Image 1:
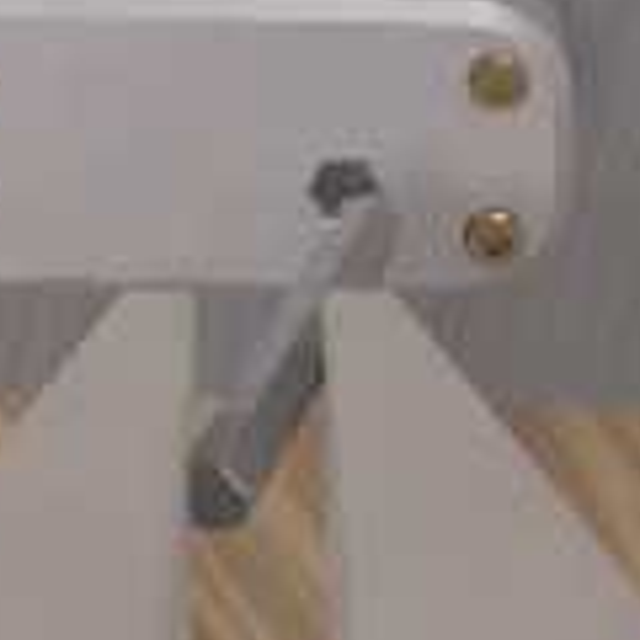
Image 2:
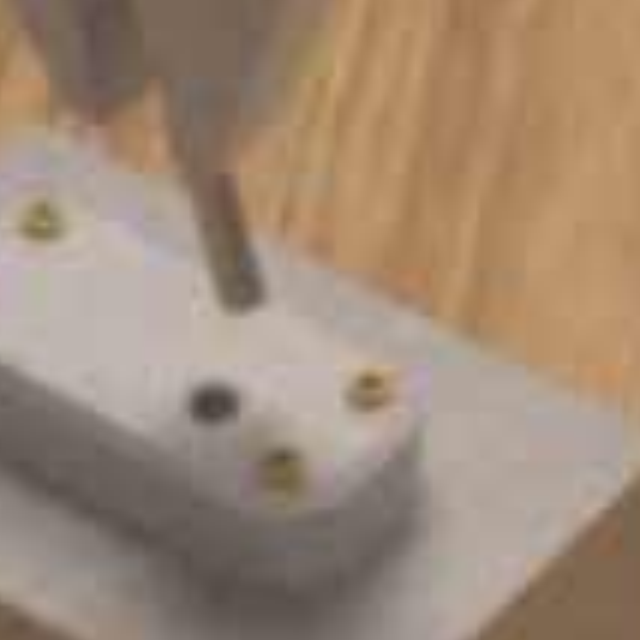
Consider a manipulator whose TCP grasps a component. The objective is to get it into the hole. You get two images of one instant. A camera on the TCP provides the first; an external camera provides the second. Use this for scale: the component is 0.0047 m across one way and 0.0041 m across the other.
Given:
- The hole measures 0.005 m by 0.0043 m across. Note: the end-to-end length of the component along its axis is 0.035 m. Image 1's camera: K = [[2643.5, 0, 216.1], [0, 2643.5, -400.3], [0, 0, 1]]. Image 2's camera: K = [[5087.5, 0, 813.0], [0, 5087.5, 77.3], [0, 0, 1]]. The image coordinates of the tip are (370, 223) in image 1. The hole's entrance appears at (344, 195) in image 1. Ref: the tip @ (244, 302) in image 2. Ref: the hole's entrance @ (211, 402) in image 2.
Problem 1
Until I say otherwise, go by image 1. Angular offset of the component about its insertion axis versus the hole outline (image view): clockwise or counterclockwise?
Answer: counterclockwise
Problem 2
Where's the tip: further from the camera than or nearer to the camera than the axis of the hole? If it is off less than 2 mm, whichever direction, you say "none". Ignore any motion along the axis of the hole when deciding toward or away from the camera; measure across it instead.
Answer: Nearer
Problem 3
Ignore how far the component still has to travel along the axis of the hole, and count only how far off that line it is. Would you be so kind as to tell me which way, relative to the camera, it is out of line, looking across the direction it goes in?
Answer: Toward the camera
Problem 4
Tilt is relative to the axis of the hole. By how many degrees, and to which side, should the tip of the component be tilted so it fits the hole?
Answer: 14.6° to the left
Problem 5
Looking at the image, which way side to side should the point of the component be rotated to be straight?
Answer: Left
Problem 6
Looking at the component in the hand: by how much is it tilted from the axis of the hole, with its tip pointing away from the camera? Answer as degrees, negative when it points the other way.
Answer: 0.5
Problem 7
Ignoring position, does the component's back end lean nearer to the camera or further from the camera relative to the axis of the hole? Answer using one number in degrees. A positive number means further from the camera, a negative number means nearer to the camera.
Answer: -0.5
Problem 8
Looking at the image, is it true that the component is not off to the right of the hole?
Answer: No
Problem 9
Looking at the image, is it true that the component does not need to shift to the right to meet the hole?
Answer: Yes
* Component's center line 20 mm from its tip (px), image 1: (287, 368)
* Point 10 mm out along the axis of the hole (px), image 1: (343, 261)
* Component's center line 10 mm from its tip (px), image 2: (217, 208)
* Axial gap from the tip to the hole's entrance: 10.5 mm
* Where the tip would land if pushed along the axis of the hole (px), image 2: (249, 390)
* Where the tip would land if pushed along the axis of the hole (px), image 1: (369, 154)
